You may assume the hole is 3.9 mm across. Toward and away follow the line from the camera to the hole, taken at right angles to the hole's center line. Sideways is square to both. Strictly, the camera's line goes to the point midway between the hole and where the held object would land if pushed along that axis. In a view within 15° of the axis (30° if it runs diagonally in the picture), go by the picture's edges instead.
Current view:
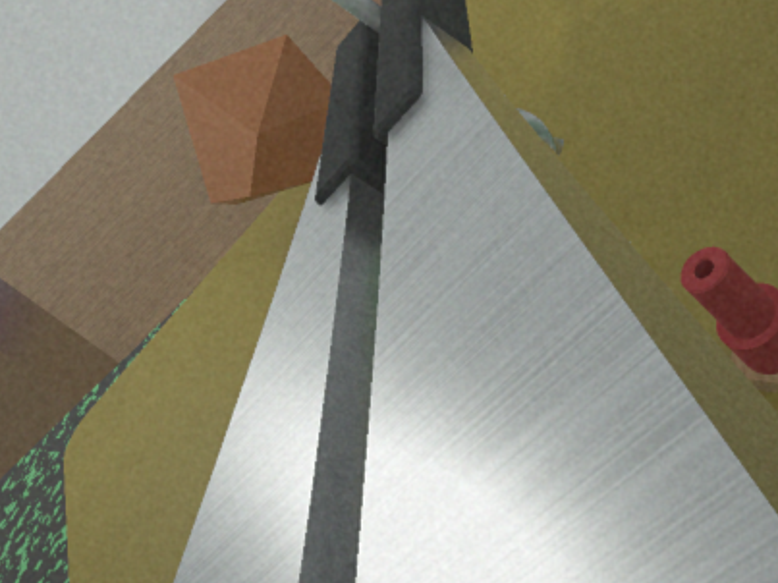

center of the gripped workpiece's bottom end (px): (559, 147)
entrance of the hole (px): (703, 268)
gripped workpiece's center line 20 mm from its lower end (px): (457, 74)
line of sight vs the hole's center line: 49°
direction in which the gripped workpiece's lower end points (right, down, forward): [0.80, 0.56, 0.22]
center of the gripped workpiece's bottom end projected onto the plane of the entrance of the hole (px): (717, 303)
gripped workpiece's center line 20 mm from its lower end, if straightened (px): (473, 62)
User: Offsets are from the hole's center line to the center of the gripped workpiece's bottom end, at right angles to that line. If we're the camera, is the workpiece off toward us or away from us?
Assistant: toward us
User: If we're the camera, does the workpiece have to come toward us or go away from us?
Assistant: away from us
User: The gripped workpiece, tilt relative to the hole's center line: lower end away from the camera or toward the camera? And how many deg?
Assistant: 5° toward
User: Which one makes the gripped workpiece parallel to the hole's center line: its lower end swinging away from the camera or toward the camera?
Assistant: away
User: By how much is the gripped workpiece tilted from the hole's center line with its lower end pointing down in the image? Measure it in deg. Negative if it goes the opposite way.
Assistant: -9
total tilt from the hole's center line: 10°
